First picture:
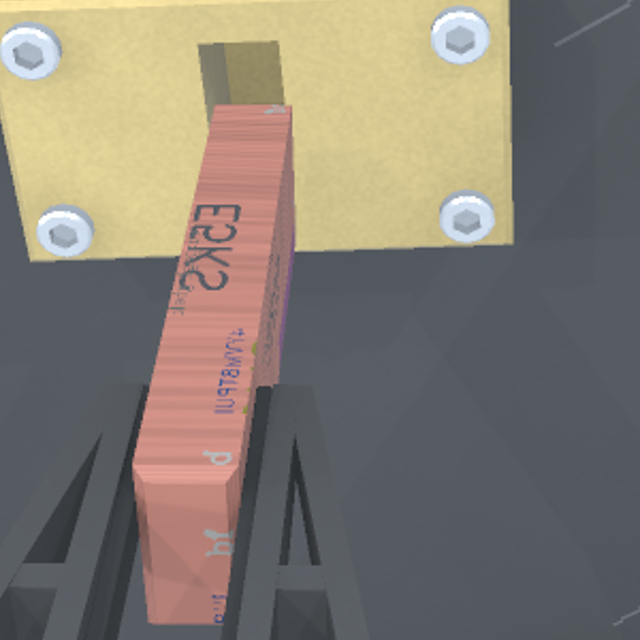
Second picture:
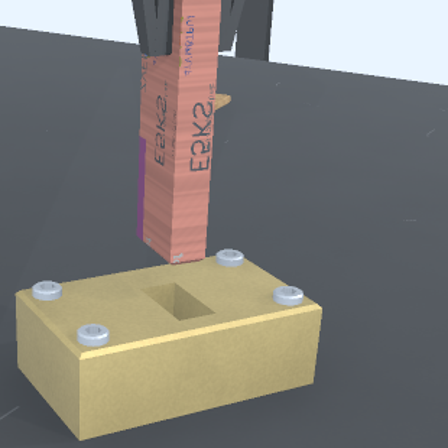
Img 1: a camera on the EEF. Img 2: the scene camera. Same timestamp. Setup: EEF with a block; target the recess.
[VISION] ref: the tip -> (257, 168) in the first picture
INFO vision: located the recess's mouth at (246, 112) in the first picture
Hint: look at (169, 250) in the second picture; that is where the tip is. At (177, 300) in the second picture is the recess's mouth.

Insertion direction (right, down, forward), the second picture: [-0.01, 0.89, 0.46]
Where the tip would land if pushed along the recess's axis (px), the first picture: (267, 111)
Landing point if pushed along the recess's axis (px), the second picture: (167, 302)
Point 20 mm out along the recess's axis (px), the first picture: (227, 209)
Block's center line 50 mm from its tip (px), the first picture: (200, 498)
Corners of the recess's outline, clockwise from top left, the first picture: (197, 43), (278, 40), (292, 177), (215, 180)
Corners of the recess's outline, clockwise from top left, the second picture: (139, 289), (174, 282), (216, 313), (179, 320)

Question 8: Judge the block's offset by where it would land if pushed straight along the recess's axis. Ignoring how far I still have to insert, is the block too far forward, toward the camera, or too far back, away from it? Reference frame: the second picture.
It's too far forward.

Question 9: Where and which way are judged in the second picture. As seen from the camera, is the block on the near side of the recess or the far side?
near
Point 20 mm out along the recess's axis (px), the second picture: (181, 214)
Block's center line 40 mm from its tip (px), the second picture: (178, 59)
